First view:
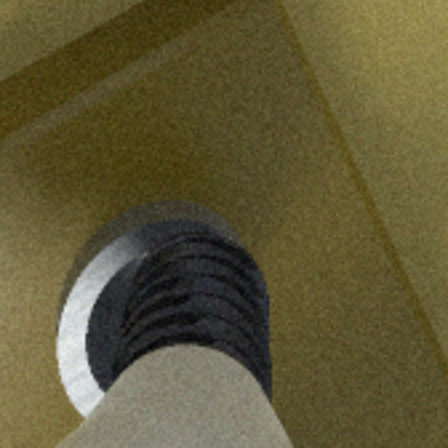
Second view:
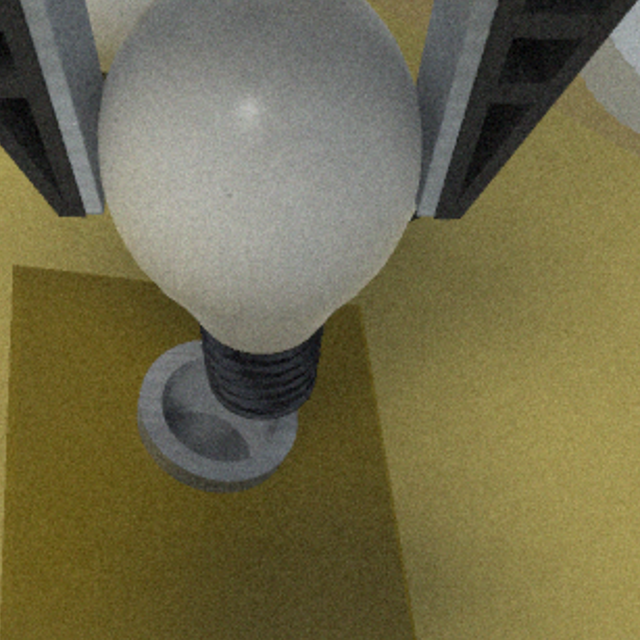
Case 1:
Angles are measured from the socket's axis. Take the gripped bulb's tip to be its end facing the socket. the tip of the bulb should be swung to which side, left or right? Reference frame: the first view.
left
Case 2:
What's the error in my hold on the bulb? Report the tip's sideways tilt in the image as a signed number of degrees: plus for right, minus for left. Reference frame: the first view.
15°
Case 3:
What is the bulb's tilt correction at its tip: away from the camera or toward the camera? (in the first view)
The tip needs 2° away from the camera.
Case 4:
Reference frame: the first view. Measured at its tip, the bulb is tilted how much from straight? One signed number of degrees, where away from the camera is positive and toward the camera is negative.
-2°
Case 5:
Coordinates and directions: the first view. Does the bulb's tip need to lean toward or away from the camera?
It needs to lean away from the camera.
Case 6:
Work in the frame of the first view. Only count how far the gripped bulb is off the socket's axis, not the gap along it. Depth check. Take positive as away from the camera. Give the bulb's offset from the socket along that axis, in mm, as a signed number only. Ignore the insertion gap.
-4.5
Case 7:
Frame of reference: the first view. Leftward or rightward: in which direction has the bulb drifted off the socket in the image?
Rightward
